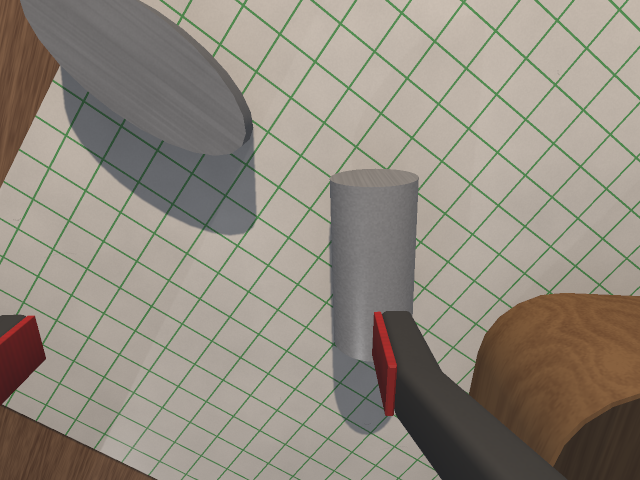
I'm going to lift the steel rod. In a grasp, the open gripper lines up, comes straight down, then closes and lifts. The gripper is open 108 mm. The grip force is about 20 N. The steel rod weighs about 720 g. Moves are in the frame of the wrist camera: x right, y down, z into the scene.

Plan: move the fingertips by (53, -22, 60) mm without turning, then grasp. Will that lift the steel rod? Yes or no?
Yes

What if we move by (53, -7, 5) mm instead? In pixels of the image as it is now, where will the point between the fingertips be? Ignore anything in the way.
(369, 311)

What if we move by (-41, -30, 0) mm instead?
(83, 244)
